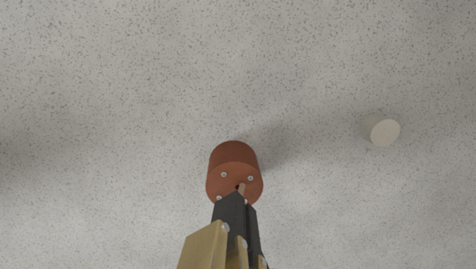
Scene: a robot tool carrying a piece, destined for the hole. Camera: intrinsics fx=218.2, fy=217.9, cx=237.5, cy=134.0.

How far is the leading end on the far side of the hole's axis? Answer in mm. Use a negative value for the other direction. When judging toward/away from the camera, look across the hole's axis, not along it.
-2.6
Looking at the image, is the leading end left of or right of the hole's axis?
right
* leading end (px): [242, 184]
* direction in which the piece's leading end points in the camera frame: [0.21, -0.57, 0.79]
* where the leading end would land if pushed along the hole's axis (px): [242, 183]
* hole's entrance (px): [238, 187]
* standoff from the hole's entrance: 0.8 mm
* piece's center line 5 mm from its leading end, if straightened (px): [243, 188]
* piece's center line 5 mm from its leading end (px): [241, 189]
